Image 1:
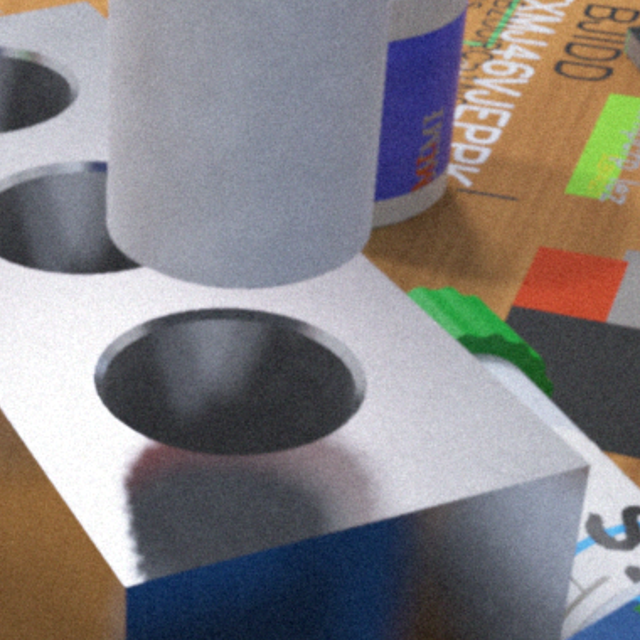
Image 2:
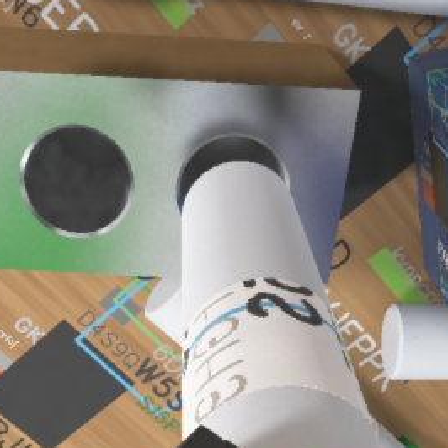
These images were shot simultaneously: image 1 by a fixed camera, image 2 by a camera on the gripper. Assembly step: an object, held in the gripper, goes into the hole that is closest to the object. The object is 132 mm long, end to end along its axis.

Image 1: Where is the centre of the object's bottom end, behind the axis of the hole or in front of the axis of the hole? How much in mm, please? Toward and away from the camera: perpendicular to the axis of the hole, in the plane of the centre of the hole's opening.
0.2 mm in front
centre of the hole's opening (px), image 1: (228, 377)
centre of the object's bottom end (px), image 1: (237, 229)
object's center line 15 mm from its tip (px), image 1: (243, 97)
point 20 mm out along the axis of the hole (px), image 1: (236, 216)
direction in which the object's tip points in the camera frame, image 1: [0.04, 0.81, 0.58]
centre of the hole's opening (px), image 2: (232, 191)
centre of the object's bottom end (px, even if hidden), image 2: (238, 216)
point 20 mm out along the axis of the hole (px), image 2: (237, 218)
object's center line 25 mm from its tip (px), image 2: (245, 257)
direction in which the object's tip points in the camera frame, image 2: [0.00, -0.55, 0.83]
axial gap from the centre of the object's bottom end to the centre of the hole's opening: 18.5 mm
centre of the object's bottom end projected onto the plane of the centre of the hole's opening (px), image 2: (233, 191)
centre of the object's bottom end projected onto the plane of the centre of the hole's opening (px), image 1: (230, 378)
